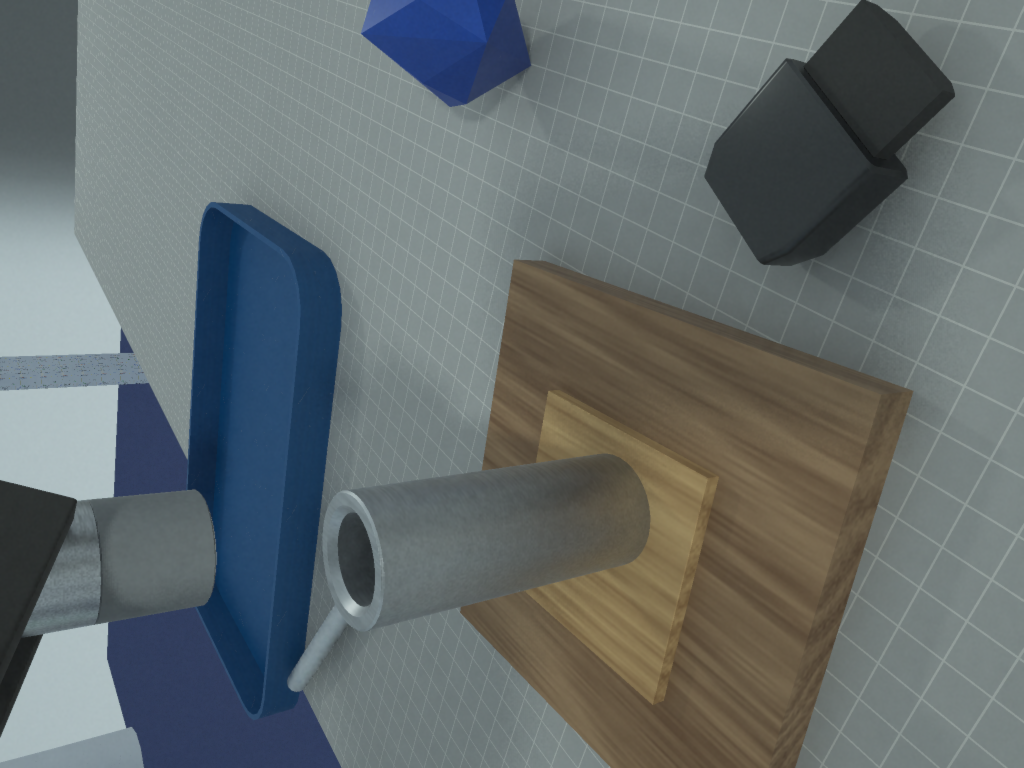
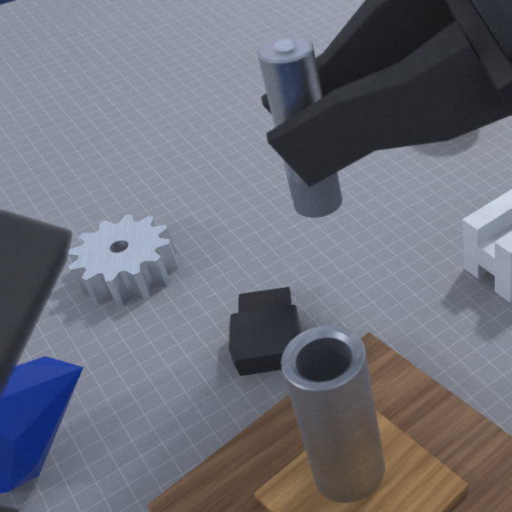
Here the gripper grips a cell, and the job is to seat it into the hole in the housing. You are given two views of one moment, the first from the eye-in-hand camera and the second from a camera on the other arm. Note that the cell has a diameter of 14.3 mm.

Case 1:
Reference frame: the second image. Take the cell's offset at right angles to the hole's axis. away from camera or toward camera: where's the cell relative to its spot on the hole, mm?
away from camera, 30 mm
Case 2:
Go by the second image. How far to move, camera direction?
30 mm toward the camera.
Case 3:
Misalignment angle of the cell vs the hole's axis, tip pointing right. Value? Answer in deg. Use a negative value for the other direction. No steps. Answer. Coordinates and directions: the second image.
1
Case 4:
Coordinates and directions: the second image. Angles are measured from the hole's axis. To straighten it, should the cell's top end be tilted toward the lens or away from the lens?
Toward the lens, 2 degrees.
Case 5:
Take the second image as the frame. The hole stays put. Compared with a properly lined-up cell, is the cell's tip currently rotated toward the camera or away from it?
The tip is rotated 2° toward the camera.
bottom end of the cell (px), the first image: (200, 546)
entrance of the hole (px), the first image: (349, 560)
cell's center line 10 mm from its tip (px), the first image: (112, 558)
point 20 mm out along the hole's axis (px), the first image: (236, 583)
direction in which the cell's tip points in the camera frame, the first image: [0.79, -0.02, 0.61]
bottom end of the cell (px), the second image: (318, 203)
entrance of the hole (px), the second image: (323, 355)
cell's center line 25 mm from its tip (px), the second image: (303, 131)
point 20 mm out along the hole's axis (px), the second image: (312, 309)
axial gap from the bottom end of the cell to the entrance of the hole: 33 mm
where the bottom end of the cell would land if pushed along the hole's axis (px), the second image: (333, 281)
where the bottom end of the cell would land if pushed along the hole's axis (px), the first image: (427, 508)
